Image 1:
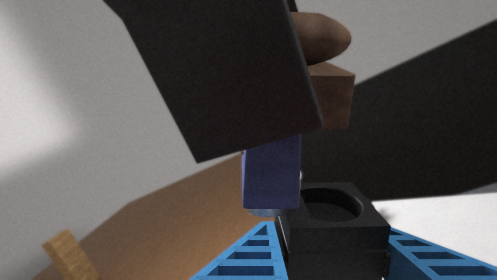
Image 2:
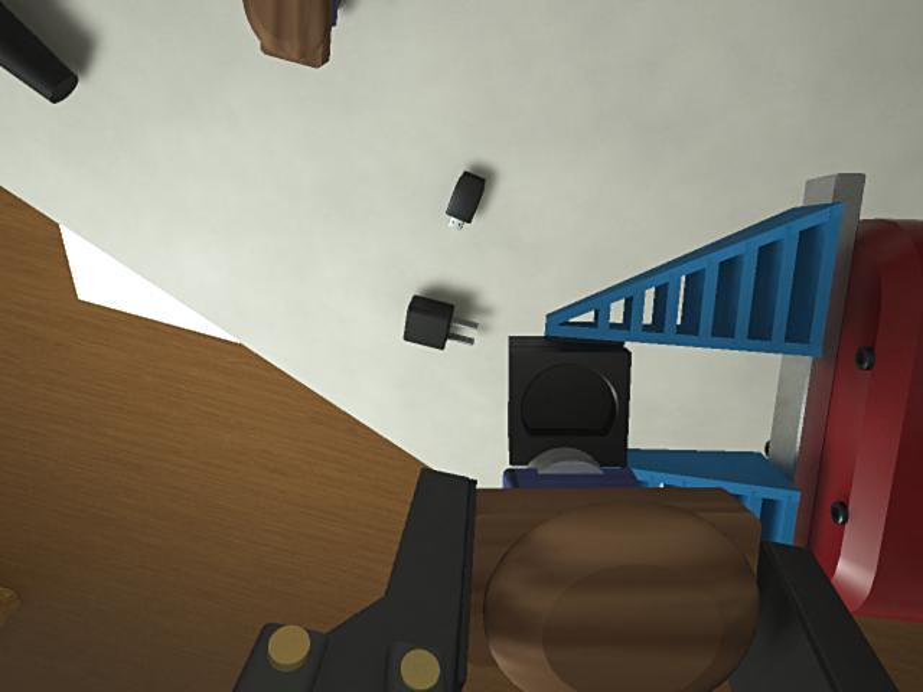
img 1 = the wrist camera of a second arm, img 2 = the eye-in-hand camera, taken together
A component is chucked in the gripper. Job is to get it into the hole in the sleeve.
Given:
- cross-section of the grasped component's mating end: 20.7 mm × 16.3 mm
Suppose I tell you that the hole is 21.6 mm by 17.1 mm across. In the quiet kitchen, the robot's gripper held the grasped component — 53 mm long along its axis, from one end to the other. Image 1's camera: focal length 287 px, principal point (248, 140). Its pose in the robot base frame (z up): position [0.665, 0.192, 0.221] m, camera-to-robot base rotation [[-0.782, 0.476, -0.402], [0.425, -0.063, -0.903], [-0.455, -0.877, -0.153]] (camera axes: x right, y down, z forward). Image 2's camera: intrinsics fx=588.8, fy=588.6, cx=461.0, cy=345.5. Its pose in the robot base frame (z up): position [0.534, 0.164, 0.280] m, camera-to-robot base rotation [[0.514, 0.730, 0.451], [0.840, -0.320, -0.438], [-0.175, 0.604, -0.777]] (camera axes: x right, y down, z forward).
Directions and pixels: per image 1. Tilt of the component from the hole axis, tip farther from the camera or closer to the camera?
farther
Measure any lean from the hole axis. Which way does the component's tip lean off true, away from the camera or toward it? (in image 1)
Away
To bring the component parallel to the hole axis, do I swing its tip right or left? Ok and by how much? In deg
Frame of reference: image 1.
right, 2 degrees
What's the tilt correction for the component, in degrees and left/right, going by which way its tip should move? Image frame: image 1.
2° right
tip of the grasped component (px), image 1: (265, 197)
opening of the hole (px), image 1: (325, 201)
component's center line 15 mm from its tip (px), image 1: (267, 154)
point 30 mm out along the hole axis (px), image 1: (333, 106)
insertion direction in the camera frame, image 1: [0.00, 0.96, 0.29]
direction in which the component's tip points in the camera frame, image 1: [-0.02, 0.93, 0.37]
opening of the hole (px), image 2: (569, 410)
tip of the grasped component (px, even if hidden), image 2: (561, 488)
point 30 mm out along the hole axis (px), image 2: (588, 458)
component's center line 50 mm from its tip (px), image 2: (626, 622)
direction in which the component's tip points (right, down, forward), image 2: [-0.03, -0.17, 0.98]
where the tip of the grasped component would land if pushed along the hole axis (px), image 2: (561, 486)
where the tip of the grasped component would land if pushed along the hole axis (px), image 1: (265, 200)
